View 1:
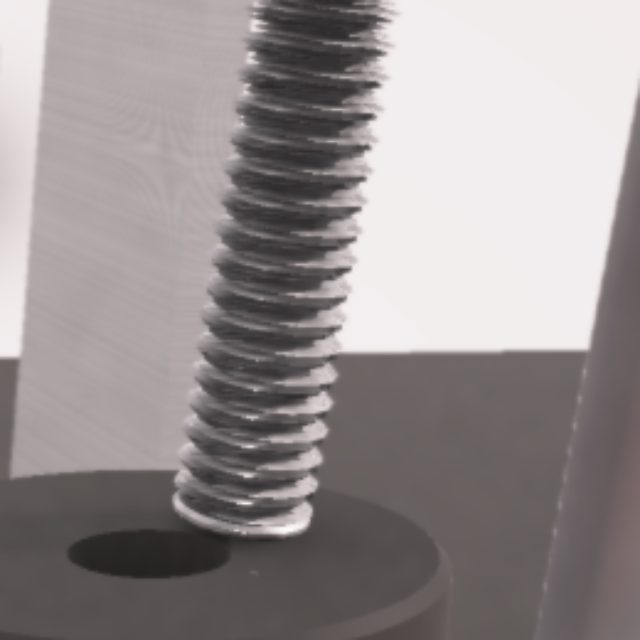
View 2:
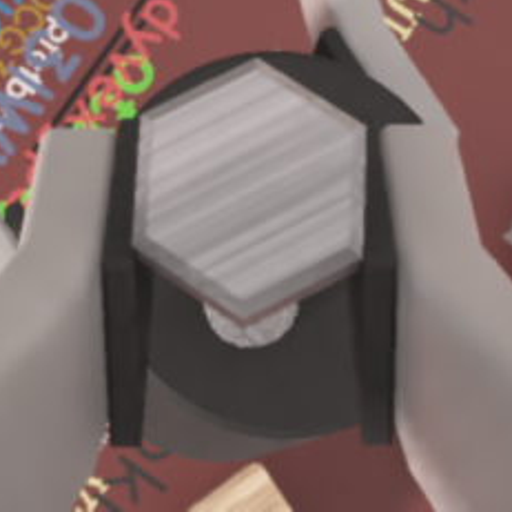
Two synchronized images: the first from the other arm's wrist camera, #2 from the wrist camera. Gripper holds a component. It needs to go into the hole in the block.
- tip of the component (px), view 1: (240, 517)
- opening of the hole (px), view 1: (149, 553)
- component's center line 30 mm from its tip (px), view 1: (312, 75)
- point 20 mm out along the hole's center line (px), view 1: (151, 250)
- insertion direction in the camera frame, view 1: [-0.01, 0.95, 0.32]
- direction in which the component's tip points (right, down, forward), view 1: [-0.13, 0.92, 0.37]
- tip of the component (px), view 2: (250, 300)
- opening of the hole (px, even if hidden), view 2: (271, 221)
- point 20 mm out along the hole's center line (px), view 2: (302, 184)
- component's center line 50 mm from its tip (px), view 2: (250, 222)
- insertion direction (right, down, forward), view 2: [-0.12, 0.32, 0.94]
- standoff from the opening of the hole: 1 mm
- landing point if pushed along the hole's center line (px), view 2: (249, 301)
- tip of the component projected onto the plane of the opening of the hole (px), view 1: (239, 528)

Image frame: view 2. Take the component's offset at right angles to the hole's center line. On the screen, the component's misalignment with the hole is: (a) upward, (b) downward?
(b) downward

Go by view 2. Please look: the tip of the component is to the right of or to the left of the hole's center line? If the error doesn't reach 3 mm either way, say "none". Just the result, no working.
none

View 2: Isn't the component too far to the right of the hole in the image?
No

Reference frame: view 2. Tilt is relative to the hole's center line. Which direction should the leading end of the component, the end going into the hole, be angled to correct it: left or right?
left

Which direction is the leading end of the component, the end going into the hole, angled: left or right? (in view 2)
right

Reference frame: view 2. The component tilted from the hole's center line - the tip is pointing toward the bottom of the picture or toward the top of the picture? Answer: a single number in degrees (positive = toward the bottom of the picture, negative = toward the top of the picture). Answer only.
-1

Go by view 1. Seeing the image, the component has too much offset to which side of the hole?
The right

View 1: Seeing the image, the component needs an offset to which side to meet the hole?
The left

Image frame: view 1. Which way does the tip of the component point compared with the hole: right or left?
Left

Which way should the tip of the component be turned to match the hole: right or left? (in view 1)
Right
